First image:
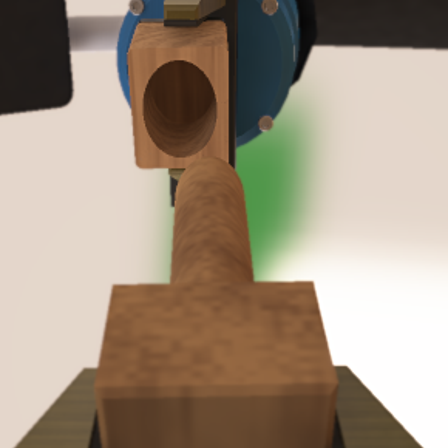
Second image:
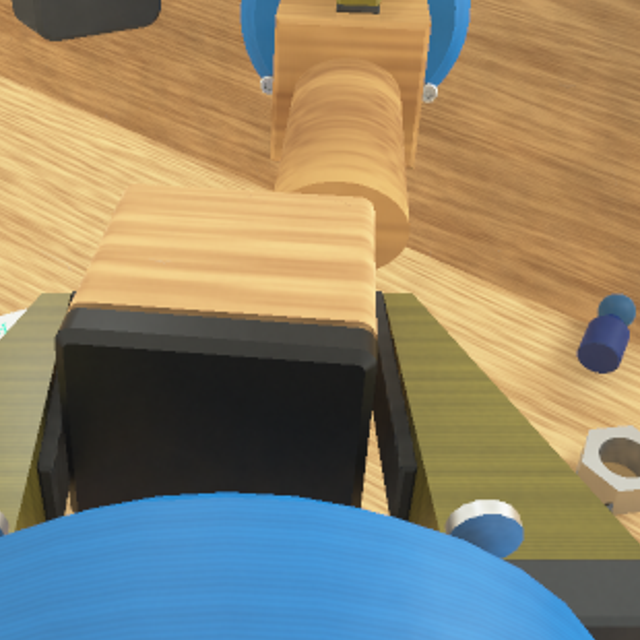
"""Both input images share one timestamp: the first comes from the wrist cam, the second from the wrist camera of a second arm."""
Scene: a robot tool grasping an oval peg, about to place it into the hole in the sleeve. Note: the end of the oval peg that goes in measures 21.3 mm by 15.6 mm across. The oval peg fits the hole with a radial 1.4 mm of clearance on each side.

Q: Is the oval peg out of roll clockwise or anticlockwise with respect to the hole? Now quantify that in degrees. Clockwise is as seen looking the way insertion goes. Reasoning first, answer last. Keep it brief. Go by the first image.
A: Across its tip, its midline runs from (175, 202) to (244, 201)
Matched to the hole, that would run from (175, 202) to (244, 201)
So it's rolled about 0°
Answer: 0°
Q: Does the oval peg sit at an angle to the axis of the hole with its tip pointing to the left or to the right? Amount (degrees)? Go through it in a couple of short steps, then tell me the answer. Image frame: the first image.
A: Tip at (209, 202)
50 mm back along its center line: (213, 327)
If it were straight, that would be at (210, 325)
The difference has a component of 2.6 px to the right
At about 5.88 px/mm, that's 2.6 / 5.88 = 0.4 mm
Its tail end leans asin(0.4 / 50) = 0° that way
Answer: 0°
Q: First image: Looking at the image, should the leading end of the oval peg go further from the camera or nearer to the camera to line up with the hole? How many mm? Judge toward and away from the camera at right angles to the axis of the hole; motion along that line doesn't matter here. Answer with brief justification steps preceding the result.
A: The first image: tip at (209, 202), hole at (179, 110)
The second image: tip at (337, 229), hole at (245, 279)
Let g be the gap along the axis, d the offset away from the first image's camera, and s the offset to the right in the first image
s ≈ 7.9 mm
In the first image it looks 18.6 mm out along the axis: 0.31 g + 0.95 d - 0.06 s = 18.6
In the second image it looks 10.0 mm out along the axis: 0.51 g + 0.18 d - 0.84 s = 10.0
Solving: g = 28.9 mm, d = 10.7 mm
Answer: 10.7 mm nearer
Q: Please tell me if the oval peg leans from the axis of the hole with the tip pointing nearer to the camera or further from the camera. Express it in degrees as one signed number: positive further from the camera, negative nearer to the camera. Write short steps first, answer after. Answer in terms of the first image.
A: If it were straight, the oval peg would be seen about 24° from end-on
It's seen about 25° from end-on
Its tail end leans 25 - 24 = 1° further from the camera, so its tip points nearer to the camera
Answer: -1
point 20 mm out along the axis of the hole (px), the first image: (177, 139)
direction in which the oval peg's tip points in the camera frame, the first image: [0.00, -0.59, 0.81]
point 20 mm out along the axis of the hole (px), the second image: (259, 208)
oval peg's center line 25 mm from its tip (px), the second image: (342, 163)
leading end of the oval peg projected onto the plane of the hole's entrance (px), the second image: (332, 334)
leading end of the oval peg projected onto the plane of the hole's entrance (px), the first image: (209, 154)
